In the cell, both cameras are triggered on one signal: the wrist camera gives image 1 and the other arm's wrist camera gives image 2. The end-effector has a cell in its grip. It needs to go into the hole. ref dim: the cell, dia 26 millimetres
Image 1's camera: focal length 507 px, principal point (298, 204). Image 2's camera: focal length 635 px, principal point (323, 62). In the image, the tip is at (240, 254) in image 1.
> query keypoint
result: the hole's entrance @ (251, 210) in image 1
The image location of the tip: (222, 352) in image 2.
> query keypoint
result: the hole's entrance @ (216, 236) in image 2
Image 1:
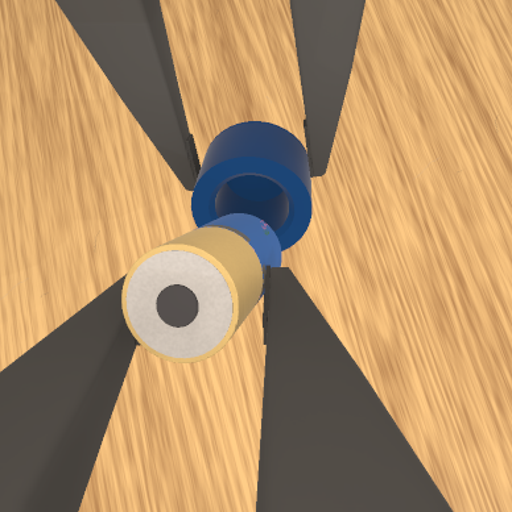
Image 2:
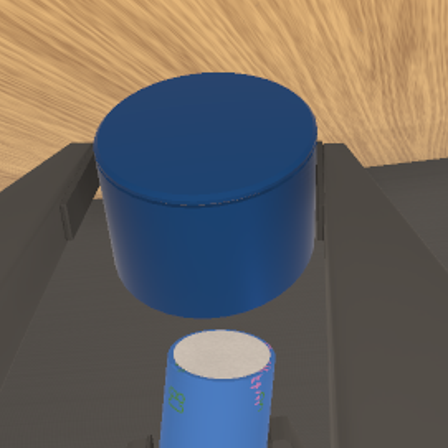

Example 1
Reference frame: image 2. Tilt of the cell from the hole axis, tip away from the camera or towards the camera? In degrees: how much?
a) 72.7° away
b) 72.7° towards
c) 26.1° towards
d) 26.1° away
d

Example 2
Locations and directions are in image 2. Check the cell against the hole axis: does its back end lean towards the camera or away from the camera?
Towards

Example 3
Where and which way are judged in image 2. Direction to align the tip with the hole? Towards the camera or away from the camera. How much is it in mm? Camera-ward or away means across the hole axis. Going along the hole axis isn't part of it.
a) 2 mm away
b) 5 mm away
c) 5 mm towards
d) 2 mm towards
b

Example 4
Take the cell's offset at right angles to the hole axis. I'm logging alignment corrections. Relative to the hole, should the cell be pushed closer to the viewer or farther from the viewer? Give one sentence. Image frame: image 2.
It should be pushed farther from the viewer.

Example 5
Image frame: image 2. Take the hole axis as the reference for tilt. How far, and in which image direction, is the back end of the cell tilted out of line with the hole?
9.6° to the left

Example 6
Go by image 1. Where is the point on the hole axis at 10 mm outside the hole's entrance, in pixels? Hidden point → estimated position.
(249, 225)

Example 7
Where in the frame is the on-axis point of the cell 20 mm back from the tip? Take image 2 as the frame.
(214, 432)

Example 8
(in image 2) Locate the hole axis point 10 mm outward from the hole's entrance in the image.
(219, 268)

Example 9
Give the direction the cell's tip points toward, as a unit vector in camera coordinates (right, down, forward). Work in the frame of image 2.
[0.10, -0.99, -0.03]

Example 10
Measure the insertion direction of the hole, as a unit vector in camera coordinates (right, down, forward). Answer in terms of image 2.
[0.02, -0.87, -0.49]

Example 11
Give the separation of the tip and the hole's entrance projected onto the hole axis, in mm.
33 mm

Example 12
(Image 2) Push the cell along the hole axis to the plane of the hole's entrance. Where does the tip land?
(214, 254)

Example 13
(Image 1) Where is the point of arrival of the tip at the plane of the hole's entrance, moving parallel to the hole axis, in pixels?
(249, 197)

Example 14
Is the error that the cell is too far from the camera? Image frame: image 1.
No

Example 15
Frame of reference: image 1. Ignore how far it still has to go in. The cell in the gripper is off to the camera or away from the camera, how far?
To the camera, 5 mm.

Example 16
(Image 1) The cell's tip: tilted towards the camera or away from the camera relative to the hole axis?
Away

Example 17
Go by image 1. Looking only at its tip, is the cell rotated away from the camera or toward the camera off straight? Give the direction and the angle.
Away from the camera, 24.8°
